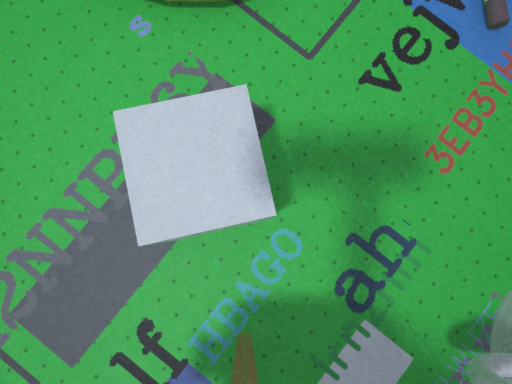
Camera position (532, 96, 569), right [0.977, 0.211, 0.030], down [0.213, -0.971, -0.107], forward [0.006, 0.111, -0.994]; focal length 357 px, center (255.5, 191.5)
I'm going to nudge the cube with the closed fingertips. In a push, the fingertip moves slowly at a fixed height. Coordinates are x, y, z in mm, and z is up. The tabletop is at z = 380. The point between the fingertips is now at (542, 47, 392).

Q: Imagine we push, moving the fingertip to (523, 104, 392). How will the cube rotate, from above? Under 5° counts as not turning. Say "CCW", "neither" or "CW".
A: CCW

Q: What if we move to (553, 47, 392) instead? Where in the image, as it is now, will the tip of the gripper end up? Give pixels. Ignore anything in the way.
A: (266, 341)

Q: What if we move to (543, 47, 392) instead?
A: (245, 336)

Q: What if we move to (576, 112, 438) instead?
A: (372, 212)

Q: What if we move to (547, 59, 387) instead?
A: (258, 310)
